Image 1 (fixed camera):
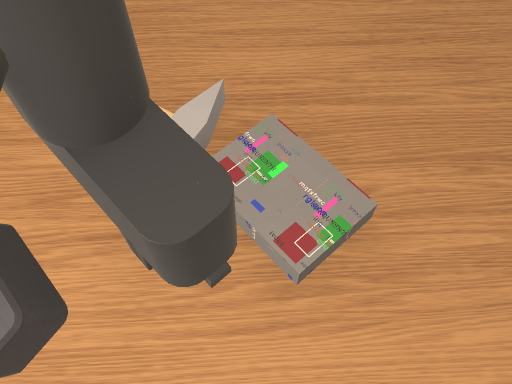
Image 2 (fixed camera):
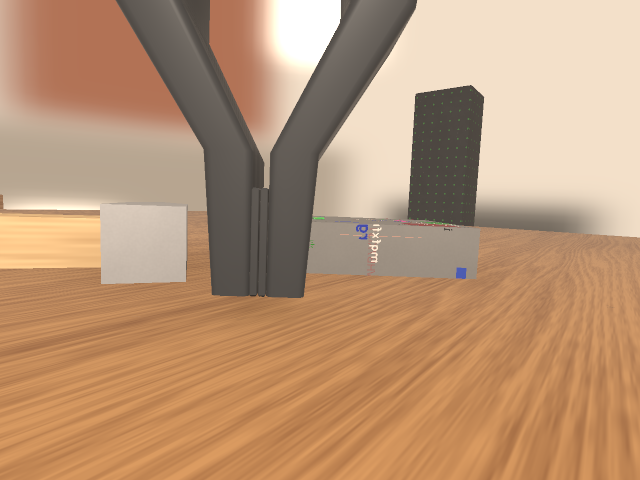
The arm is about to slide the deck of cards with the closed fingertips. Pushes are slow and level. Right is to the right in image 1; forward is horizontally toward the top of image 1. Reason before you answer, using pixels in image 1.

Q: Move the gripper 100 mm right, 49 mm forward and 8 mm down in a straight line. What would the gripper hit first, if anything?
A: Path of the gripper's tip: (155, 247) to (319, 183)
Height above the table: 6 mm to -2 mm
After 37 mm, a finger hits the deck of cards at (237, 211).
Answer: The deck of cards
